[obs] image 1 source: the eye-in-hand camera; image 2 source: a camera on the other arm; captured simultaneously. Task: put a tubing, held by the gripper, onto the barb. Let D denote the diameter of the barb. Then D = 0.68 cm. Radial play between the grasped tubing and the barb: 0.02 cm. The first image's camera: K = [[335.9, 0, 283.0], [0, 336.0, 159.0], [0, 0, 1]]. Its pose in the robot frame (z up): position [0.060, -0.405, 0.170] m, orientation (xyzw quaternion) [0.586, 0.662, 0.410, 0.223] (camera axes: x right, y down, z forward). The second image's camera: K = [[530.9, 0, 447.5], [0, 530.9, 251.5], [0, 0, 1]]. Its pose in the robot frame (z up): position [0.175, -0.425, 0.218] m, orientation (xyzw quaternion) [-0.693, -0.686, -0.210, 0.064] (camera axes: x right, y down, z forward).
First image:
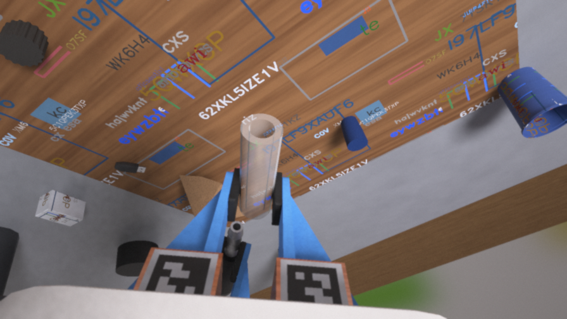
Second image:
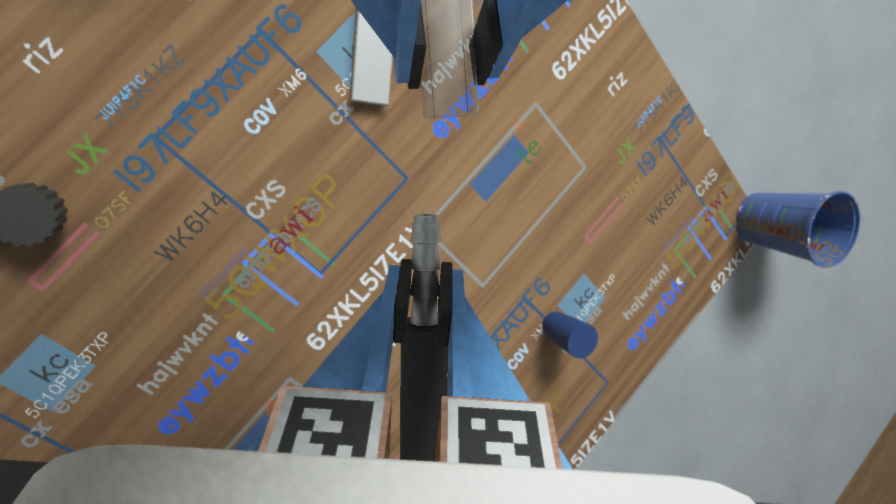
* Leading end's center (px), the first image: (255, 205)
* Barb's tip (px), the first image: (236, 226)
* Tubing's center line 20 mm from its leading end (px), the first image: (257, 174)
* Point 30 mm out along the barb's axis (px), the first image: (245, 187)
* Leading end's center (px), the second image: (451, 116)
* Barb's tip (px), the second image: (426, 215)
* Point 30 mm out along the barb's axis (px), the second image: (428, 72)
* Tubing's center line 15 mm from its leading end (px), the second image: (445, 41)
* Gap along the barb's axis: 21 mm
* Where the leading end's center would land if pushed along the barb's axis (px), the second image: (449, 215)
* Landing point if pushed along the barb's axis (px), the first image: (247, 231)
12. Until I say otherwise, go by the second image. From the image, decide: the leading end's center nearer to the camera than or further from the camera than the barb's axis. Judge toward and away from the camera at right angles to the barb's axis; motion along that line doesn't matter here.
Nearer
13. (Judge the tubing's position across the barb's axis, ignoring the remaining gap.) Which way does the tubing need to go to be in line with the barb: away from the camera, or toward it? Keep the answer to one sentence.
It needs to go away from the camera.
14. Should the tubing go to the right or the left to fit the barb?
It should go to the left.
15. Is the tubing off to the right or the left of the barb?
It's off to the right.
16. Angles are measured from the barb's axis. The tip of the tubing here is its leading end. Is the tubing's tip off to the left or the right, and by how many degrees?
The right, 6°
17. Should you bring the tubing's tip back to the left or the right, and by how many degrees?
The left, 6°
